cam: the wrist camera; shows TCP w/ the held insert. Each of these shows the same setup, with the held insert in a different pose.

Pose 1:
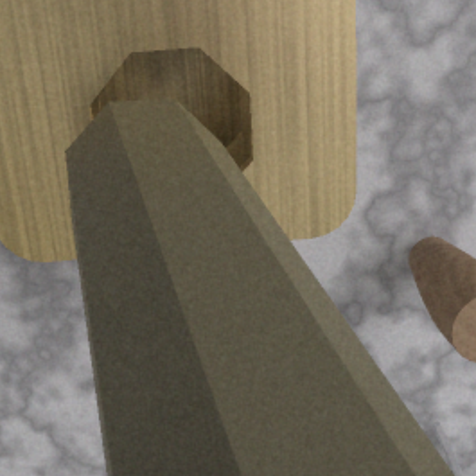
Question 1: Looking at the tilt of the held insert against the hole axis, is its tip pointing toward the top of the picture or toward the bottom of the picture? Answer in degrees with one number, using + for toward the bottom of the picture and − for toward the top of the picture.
-4
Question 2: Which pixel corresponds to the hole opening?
(172, 133)
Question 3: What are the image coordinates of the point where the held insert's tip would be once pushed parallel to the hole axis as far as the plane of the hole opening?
(147, 152)

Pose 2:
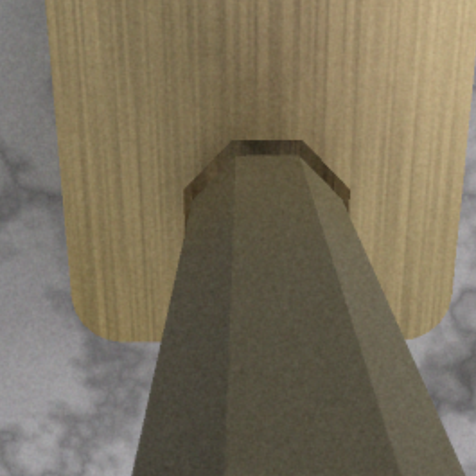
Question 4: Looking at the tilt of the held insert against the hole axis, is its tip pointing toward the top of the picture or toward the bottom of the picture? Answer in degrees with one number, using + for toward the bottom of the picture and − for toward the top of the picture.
0
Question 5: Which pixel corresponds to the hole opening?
(266, 224)
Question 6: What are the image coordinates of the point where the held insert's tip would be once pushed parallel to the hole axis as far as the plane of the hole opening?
(266, 224)

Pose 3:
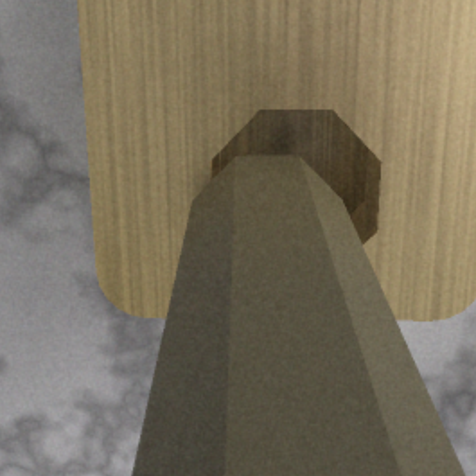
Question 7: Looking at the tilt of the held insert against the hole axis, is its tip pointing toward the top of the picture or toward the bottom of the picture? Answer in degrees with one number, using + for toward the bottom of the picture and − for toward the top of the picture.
-2
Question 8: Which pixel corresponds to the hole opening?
(294, 196)
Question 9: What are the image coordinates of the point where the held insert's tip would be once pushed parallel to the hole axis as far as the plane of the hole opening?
(267, 226)

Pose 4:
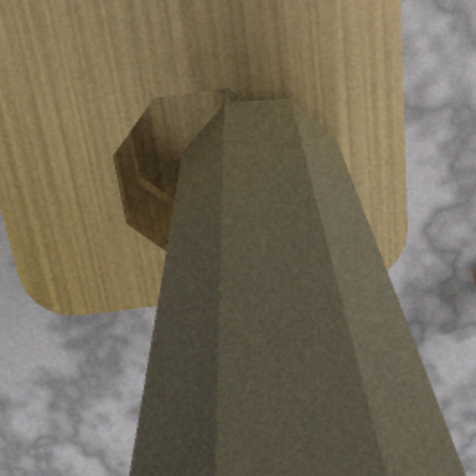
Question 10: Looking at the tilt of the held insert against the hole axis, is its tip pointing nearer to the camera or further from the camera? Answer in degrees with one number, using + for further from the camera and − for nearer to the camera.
0
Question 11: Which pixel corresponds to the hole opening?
(204, 179)
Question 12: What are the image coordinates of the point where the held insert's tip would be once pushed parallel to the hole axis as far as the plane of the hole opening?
(261, 174)

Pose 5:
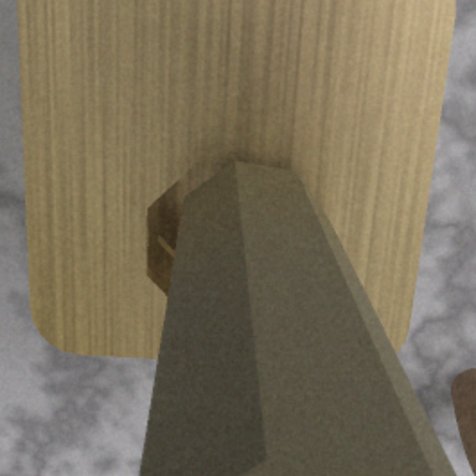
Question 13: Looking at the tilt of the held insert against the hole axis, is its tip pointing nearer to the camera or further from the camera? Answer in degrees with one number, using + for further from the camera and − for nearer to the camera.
1
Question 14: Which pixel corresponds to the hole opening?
(228, 246)
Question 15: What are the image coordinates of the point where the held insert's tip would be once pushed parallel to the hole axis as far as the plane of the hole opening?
(252, 234)

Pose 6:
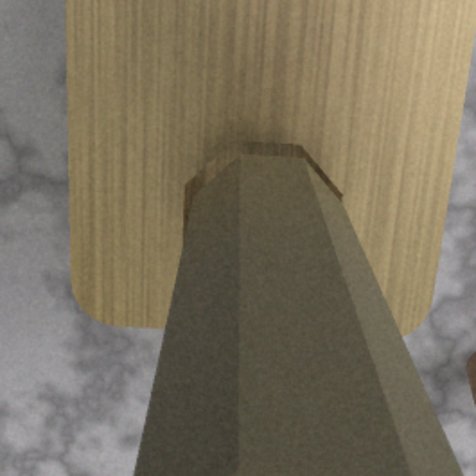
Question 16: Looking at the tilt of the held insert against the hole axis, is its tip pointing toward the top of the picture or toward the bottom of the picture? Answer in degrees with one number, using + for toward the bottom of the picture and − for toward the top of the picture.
0
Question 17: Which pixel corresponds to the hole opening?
(261, 222)
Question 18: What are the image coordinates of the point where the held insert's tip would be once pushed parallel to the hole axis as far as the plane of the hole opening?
(264, 213)
